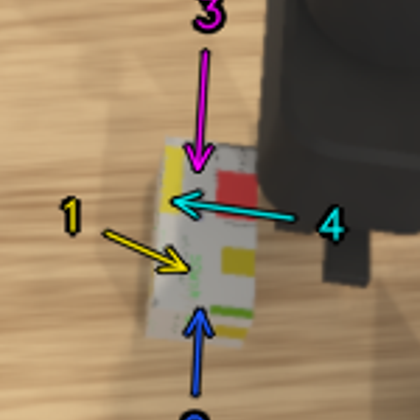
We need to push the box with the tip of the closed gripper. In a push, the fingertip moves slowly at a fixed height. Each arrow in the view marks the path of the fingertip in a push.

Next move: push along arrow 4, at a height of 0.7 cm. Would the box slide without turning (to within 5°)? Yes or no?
No
